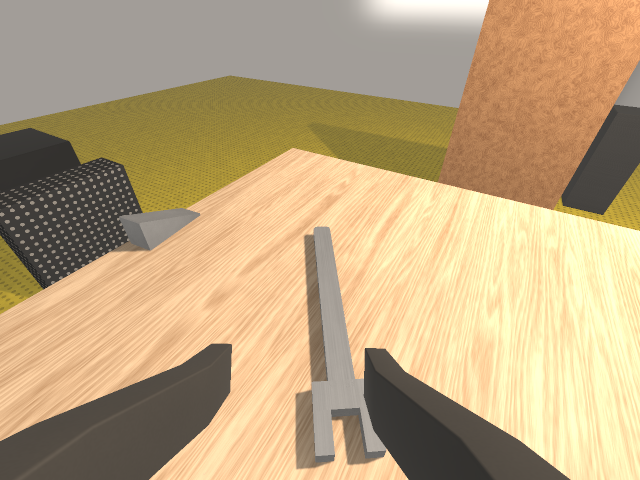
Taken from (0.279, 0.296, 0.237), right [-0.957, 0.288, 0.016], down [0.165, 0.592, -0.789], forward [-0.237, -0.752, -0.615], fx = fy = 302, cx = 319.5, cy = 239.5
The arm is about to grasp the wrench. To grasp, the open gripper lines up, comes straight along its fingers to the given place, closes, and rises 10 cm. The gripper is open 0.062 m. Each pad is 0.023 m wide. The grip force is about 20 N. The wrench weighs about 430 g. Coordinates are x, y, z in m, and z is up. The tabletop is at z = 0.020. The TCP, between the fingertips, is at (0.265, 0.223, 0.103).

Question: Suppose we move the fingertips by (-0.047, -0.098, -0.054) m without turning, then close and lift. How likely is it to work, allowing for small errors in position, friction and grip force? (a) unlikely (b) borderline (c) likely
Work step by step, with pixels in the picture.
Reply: Open fingertips: (290, 282) and (362, 284)
Their height above the table: 0.029 m
Way in: clear.
Between the pads: nothing. They close 0.011 m to the side of it.
Answer: a
